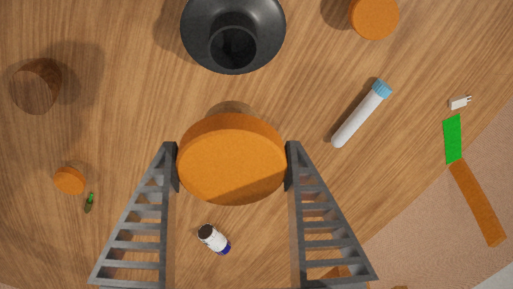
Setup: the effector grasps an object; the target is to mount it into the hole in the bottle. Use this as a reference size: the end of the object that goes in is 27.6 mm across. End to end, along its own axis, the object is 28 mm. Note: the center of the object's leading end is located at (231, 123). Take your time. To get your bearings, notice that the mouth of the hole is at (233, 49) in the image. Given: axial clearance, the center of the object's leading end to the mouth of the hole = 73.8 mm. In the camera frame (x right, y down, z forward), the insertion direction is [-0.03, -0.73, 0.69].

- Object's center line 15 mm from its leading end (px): (231, 148)
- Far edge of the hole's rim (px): (233, 69)
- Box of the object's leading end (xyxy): [203, 100, 259, 144]
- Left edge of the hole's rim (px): (210, 49)
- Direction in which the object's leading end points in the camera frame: [-0.01, -0.74, 0.68]
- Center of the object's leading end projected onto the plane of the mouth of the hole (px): (231, 49)
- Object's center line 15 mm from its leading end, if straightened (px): (232, 148)
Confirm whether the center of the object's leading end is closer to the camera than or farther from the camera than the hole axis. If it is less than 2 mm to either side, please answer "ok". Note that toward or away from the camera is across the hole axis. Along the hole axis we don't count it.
ok
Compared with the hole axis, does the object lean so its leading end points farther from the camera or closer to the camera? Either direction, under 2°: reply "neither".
neither
